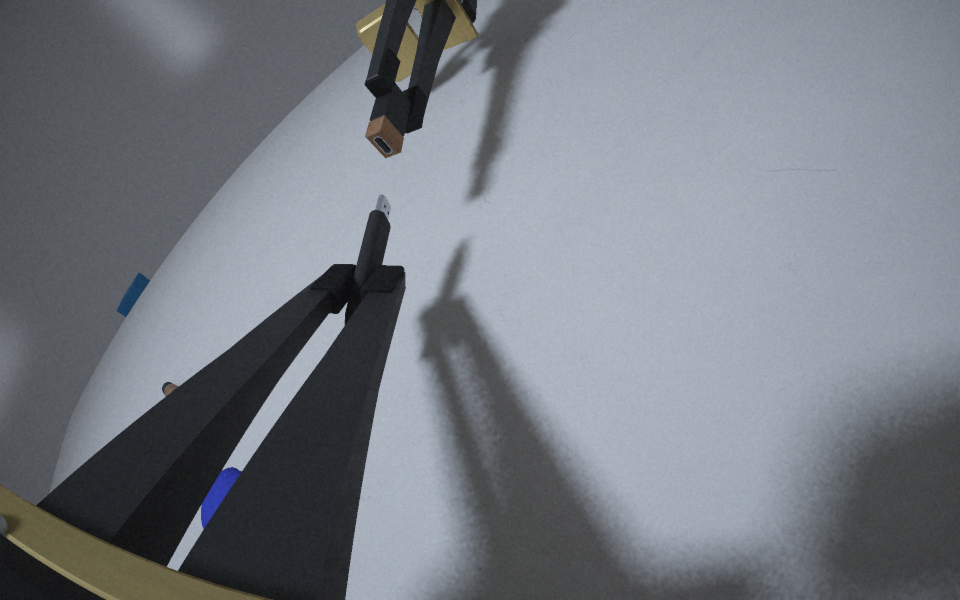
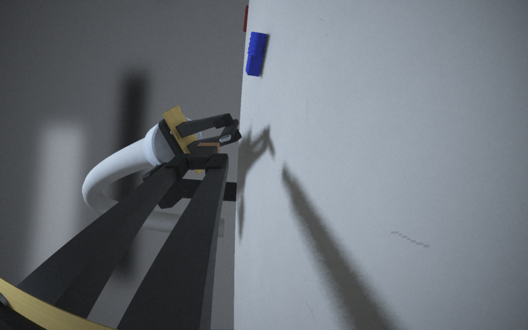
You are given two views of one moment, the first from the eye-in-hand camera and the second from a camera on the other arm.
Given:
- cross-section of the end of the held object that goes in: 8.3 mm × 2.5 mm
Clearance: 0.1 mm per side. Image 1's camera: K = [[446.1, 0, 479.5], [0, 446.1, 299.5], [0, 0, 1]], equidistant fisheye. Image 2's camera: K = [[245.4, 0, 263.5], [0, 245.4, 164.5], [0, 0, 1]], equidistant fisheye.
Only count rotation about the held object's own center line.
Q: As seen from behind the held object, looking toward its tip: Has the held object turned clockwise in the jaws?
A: No
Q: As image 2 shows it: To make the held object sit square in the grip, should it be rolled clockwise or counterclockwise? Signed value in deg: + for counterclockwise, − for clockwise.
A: 7
